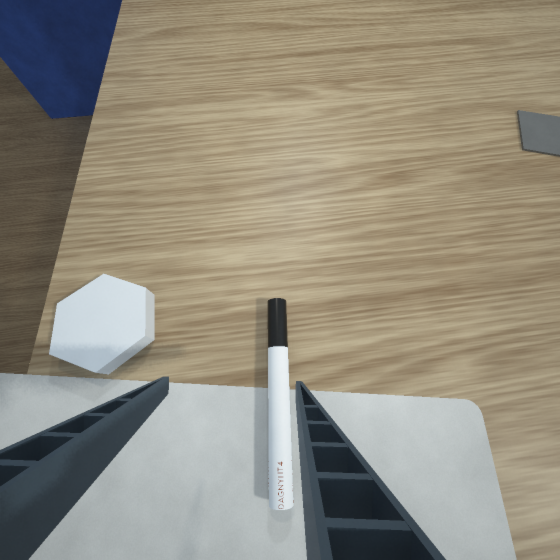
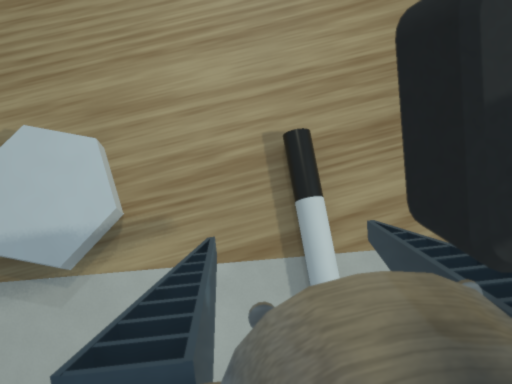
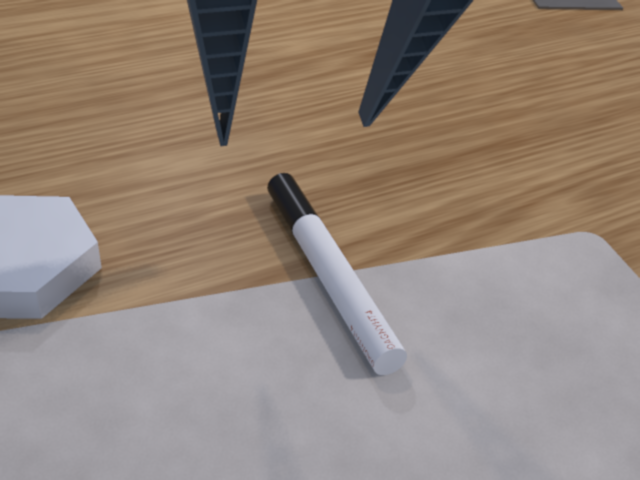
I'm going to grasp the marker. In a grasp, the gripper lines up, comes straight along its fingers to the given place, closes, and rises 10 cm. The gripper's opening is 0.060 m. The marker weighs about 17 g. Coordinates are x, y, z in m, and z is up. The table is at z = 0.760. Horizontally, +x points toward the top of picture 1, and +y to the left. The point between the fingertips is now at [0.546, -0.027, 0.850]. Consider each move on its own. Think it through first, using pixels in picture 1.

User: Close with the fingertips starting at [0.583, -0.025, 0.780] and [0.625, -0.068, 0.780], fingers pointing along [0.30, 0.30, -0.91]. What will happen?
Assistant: Open fingertips: [248, 338] and [301, 287]
Their height above the table: 0.020 m
Way in: clear.
Between the pads: nothing. They close 0.003 m short of it.
Answer: The fingers miss it, and close on air.

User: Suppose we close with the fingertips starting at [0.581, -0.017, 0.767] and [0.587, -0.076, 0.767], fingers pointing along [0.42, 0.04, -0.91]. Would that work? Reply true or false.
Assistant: Open fingertips: [239, 344] and [312, 336]
Their height above the table: 0.007 m
Way in: clear.
The fingers overlap it by 0.012 m from their tips.
Width at the pads: 0.016 m
Once gripped, the pads press on it about 5° from head-on.
Weight: about 17 g
Center of mass: [278, 387]
The pads can hold that.
Answer: true

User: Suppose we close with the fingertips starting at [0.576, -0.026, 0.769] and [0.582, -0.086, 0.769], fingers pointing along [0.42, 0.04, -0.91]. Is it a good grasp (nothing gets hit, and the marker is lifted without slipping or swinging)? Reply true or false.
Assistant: Open fingertips: [250, 350] and [324, 342]
Their height above the table: 0.009 m
Way in: clear.
The fingers overlap it by 0.009 m from their tips.
Width at the pads: 0.016 m
Once gripped, the pads press on it about 15° from head-on.
Weight: about 17 g
Center of mass: [278, 387]
The pads can hold that.
Answer: true

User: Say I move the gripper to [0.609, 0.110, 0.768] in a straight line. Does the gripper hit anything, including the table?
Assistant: Path of the gripper's tip: [231, 387] to [93, 311]
Height above the table: 0.090 m to 0.008 m
After 0.151 m, a finger hits the hexagonal plastic block at [66, 320].
Answer: Yes

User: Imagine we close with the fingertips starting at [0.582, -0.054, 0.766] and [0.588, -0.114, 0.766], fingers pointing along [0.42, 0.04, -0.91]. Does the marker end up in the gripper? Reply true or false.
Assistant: Open fingertips: [285, 343] and [357, 336]
Their height above the table: 0.006 m
Way in: a finger hits the marker at [283, 352].
Answer: false

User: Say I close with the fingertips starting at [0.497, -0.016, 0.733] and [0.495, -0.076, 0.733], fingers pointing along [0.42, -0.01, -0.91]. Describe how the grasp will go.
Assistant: Open fingertips: [238, 458] and [313, 461]
Their height above the table: -0.027 m
Way in: a finger hits the table at [229, 496].
Answer: A finger hits the table on the way in.

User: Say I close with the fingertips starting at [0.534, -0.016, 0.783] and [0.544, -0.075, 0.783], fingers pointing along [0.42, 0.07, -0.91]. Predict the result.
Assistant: Open fingertips: [231, 410] and [316, 393]
Their height above the table: 0.023 m
Way in: clear.
Between the pads: nothing. They close 0.006 m short of it.
Answer: The fingers miss it, and close on air.
